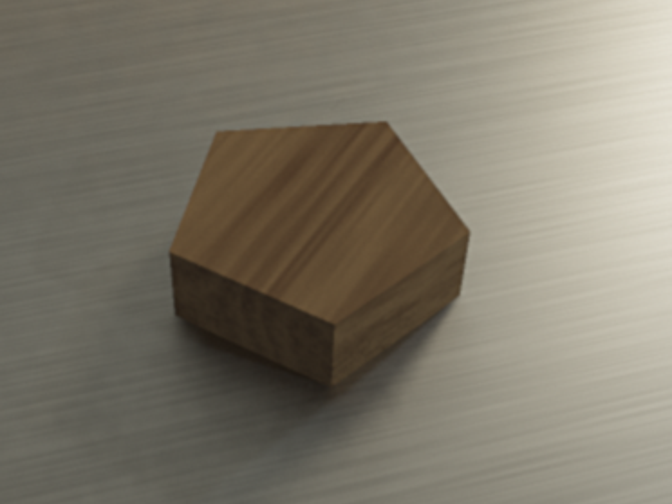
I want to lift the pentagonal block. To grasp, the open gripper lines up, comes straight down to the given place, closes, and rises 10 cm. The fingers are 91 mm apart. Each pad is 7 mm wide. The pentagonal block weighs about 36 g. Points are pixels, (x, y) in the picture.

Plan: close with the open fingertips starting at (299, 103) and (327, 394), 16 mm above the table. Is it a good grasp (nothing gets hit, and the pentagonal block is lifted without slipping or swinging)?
Yes.
